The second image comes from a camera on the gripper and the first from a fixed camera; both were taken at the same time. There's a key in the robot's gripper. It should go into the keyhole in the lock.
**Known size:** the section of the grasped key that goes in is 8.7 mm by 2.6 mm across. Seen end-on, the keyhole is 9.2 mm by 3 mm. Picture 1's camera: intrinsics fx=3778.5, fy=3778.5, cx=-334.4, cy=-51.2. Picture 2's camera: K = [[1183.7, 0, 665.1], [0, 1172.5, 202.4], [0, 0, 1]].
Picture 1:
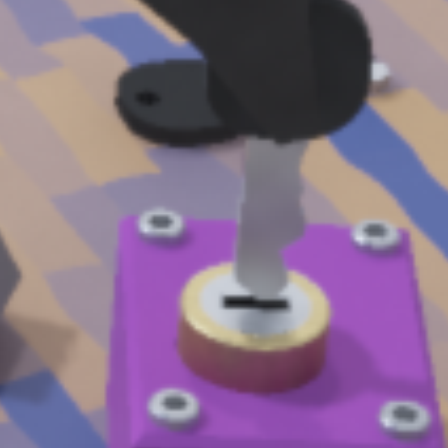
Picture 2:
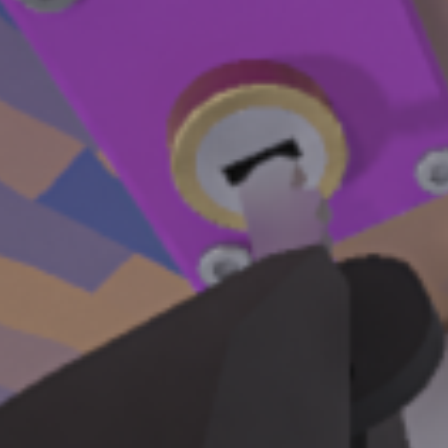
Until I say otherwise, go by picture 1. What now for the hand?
Shift the key 1 mm left. Then guide it straight in.
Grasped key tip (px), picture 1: (264, 293)
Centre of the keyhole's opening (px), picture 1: (255, 303)
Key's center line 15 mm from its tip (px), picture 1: (274, 200)
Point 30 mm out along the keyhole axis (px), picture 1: (274, 114)
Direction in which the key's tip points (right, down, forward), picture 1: [-0.01, 0.87, 0.50]
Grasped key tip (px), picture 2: (274, 168)
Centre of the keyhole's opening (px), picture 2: (262, 162)
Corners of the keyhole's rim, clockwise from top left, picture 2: (219, 168), (293, 136), (304, 156), (230, 187)
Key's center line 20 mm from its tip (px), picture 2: (301, 259)
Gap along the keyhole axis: 2 mm
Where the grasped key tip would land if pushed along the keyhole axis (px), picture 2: (271, 161)
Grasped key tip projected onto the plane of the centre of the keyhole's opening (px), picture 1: (263, 305)
